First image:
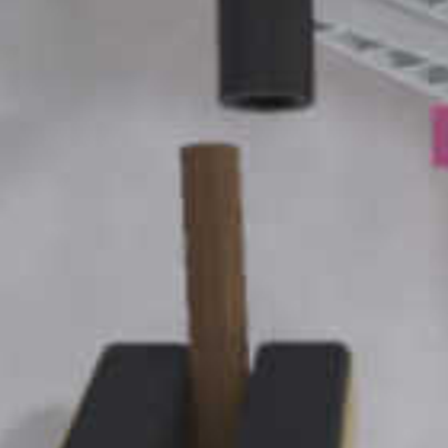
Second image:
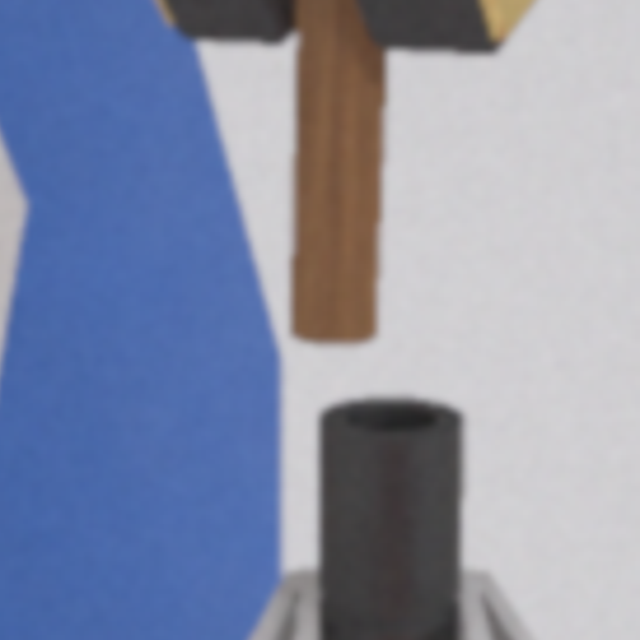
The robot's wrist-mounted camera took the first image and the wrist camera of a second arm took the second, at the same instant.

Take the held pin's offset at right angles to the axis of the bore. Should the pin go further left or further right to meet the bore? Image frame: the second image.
right

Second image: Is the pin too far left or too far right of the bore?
left

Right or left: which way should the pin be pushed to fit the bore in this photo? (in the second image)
It should be pushed to the right.

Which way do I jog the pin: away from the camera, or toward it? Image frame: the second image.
toward

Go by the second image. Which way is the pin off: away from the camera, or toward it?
away

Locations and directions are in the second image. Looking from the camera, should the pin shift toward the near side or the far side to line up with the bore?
Near side

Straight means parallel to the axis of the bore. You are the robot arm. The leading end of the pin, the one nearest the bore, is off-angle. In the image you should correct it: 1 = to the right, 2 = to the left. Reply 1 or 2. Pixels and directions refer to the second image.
1
